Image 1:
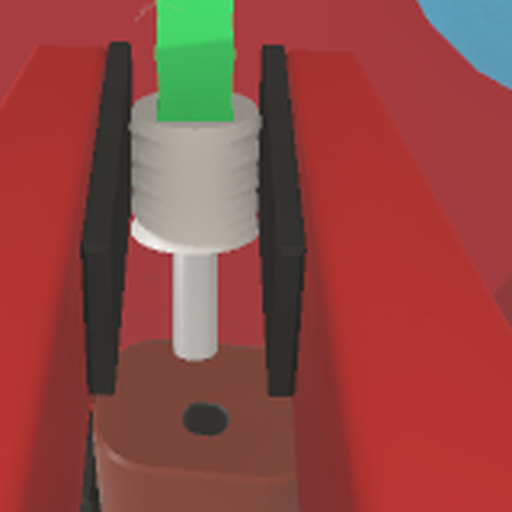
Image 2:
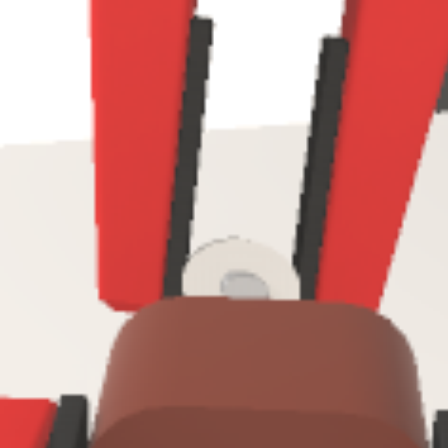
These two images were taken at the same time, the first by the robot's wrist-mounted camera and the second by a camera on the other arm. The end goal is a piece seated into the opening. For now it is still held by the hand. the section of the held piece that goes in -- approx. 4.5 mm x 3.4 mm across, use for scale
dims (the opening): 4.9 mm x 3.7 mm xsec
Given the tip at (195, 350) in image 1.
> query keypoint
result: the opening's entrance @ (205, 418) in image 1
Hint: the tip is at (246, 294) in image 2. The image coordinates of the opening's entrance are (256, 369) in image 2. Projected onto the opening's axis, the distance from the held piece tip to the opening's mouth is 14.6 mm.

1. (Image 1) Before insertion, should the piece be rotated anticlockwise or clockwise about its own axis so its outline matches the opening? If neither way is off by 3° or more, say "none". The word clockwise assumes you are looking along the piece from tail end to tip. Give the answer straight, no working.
clockwise
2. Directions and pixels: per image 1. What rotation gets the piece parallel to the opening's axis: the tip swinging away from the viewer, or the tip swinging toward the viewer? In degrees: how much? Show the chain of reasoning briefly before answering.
Tip at (195, 350)
30 mm back along its center line: (194, 83)
If it were straight, that would be at (199, 157)
The difference has a component of 90.7 px away from the viewer
At about 8.18 px/mm, that's 90.7 / 8.18 = 11.1 mm
Its tail end leans asin(11.1 / 30) = 22° that way, so its tip points toward the viewer
Final answer: 22° away
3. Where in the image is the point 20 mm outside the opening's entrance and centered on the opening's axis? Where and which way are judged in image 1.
(209, 318)
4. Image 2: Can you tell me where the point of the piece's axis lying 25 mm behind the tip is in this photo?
(238, 283)
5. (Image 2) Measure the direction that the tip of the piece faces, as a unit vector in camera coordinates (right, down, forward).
[0.08, 0.22, -0.97]
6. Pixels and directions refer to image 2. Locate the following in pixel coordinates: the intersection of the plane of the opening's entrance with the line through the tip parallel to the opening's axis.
(241, 363)
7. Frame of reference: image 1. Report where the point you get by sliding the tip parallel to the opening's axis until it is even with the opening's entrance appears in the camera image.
(194, 421)
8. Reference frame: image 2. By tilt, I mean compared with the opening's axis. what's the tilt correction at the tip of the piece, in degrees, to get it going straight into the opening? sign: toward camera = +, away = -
-22°
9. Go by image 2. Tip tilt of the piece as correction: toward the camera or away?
As correction, the tip should be tilted 22° away from the camera.
